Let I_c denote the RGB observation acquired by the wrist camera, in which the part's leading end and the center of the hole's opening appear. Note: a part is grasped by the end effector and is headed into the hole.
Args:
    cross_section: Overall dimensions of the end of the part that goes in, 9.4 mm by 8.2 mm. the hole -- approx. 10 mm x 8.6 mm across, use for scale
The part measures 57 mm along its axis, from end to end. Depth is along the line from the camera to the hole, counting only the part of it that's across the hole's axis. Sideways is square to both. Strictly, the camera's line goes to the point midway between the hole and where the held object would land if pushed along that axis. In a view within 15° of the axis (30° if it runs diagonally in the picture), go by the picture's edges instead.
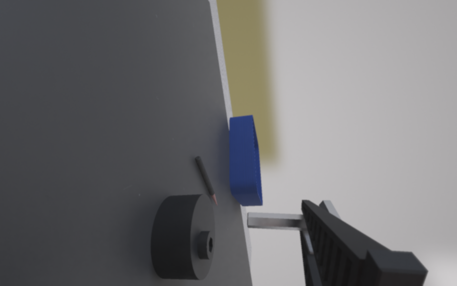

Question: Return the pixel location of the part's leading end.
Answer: (247, 219)
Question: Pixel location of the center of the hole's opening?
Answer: (210, 244)
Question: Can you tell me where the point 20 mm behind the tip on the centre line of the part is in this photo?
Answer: (280, 221)
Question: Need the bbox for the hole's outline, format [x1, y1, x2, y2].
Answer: [208, 237, 212, 252]
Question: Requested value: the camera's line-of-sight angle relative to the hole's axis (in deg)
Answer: 74
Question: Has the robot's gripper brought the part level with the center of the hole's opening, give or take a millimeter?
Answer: No
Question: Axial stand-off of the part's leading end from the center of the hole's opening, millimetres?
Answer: 26.0 mm
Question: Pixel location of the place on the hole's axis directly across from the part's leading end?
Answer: (250, 244)
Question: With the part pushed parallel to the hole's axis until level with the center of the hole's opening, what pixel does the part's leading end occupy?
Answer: (207, 220)
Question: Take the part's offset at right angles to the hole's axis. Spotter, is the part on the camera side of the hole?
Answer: Yes
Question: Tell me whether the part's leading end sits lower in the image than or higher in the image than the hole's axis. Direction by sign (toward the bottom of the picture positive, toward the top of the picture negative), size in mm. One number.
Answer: -14.3
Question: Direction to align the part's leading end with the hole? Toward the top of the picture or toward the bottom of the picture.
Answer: Down
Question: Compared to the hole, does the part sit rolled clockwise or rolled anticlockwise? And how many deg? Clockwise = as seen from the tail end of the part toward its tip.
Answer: Unclear from this view: probably between 27° clockwise and 2° anticlockwise. I'd look again from closer, or from another side.
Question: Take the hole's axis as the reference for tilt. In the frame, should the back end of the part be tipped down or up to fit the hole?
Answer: up
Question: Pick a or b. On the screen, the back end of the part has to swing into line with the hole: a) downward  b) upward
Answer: b
